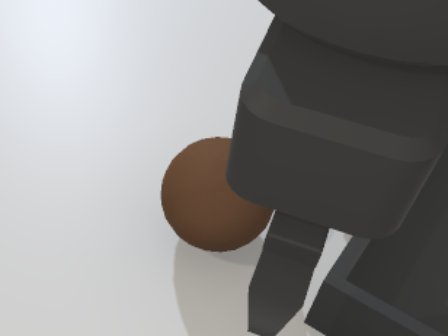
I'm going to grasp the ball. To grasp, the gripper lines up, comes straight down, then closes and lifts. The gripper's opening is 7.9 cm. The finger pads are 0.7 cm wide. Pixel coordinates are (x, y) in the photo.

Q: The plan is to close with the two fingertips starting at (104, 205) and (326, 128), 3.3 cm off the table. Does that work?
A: No
